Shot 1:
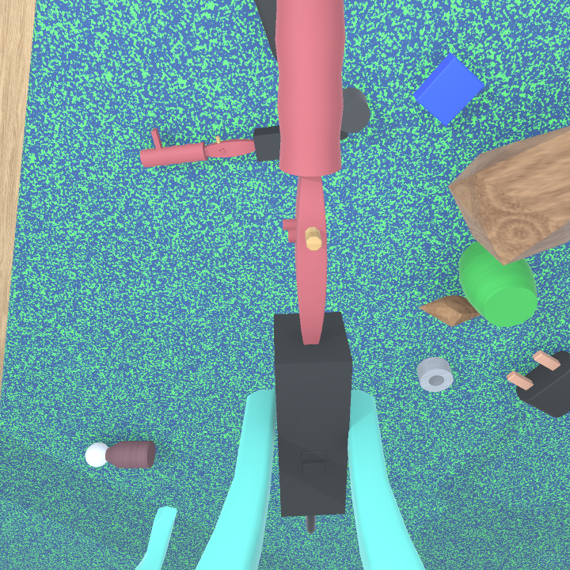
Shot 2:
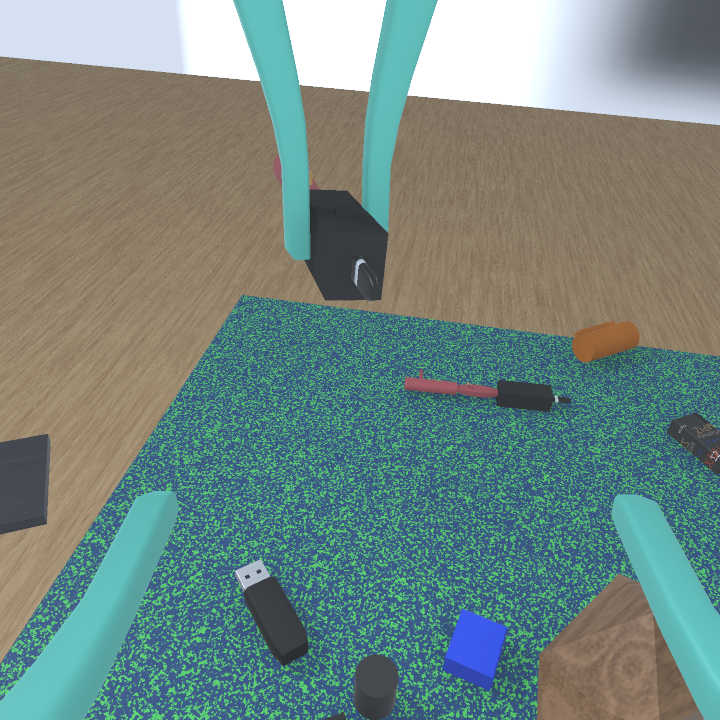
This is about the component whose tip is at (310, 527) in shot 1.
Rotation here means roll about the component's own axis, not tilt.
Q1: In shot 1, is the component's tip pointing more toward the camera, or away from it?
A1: away
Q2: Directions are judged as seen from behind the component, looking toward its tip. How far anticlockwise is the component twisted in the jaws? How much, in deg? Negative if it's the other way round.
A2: 4
